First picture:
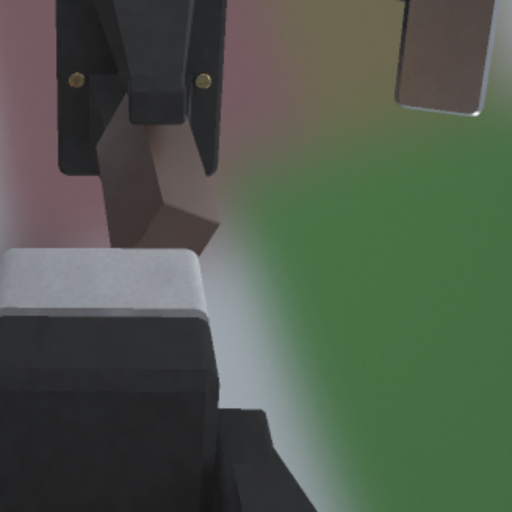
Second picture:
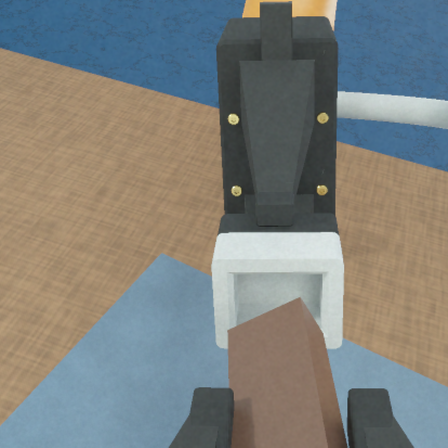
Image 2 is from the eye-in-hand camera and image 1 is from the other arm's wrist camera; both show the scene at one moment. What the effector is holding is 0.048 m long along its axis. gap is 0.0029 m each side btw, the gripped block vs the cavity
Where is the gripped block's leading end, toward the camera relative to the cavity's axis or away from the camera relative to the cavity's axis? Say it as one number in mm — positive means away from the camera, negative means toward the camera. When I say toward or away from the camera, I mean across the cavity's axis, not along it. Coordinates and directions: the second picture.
-12.4
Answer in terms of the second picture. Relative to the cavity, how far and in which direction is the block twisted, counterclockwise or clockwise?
It's twisted 26° counterclockwise.
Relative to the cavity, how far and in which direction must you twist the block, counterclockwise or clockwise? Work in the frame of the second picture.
Twist it 26° clockwise.
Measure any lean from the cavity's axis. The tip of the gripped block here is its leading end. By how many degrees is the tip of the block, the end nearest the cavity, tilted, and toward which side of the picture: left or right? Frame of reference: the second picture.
6° to the left
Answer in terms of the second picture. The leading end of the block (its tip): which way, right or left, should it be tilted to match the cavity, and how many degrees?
Right, 6°
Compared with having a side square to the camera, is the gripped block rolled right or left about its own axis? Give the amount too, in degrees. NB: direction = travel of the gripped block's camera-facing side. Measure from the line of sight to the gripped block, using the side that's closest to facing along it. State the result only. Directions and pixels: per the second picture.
left, 22°
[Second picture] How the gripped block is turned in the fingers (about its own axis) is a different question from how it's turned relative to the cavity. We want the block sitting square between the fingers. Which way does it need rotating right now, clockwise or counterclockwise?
It needs rotating clockwise, by 26°.
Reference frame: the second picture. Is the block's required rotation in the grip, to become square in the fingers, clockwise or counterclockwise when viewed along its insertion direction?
Clockwise
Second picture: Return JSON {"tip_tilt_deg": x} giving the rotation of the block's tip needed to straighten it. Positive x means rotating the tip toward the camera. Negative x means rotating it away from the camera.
{"tip_tilt_deg": -4}
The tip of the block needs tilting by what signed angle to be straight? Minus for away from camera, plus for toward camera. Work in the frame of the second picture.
-4°
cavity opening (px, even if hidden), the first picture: (99, 348)
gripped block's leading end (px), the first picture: (167, 251)
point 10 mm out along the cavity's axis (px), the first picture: (99, 310)
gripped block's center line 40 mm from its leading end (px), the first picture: (142, 140)
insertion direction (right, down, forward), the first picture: [-0.02, 0.38, -0.93]
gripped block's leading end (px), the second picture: (275, 330)
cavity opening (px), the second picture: (278, 305)
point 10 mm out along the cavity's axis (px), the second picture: (277, 327)
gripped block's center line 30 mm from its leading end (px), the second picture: (288, 437)
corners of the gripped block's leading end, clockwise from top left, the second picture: (227, 329), (300, 295), (323, 332), (252, 363)
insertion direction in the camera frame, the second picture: [0.04, -0.37, 0.93]
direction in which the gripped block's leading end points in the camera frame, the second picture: [-0.06, -0.44, 0.90]
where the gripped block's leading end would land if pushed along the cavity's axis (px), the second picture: (276, 266)
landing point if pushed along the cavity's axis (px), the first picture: (179, 350)
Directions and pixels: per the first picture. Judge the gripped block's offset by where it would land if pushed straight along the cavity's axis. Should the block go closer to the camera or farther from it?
Closer
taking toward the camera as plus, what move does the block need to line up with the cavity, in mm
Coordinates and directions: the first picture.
+1.0 mm
